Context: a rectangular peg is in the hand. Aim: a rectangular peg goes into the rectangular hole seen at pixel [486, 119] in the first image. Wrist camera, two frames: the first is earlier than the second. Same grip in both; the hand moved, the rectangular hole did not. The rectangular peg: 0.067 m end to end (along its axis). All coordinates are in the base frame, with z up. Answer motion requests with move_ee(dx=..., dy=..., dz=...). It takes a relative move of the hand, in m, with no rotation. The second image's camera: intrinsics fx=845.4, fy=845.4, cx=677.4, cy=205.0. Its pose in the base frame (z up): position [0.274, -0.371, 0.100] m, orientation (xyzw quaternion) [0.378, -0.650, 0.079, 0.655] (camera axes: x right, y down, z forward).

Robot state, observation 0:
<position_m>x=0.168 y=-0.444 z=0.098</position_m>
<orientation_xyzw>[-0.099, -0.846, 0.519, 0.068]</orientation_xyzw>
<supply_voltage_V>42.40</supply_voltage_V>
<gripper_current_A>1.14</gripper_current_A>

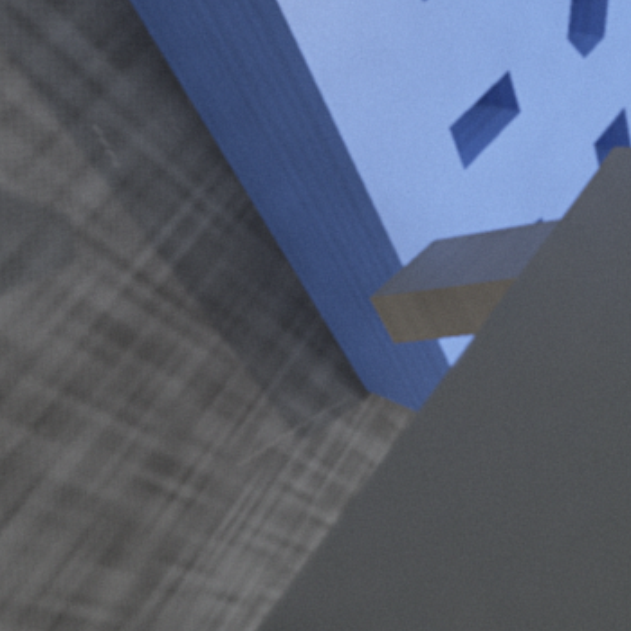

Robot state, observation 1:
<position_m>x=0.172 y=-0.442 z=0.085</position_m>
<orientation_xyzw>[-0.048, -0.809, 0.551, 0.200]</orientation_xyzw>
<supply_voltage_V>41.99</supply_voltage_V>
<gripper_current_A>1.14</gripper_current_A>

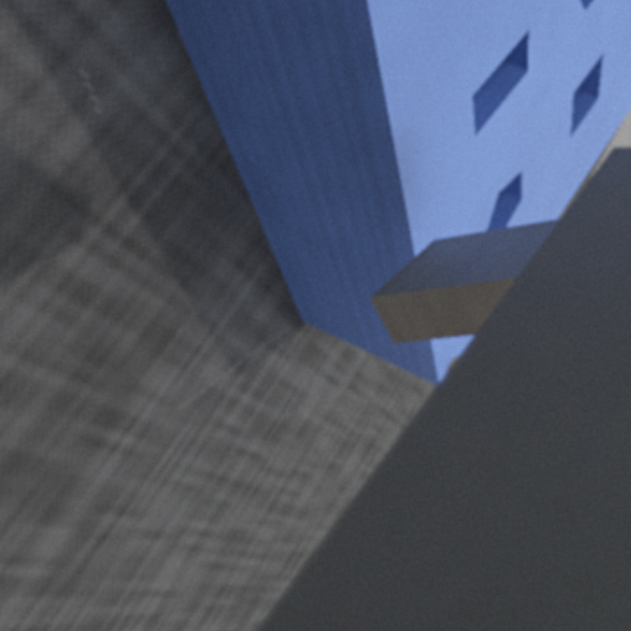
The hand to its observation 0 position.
move_ee(dx=-0.004, dy=-0.002, dz=0.013)
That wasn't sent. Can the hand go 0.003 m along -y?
move_ee(dx=0.000, dy=-0.003, dz=0.000)
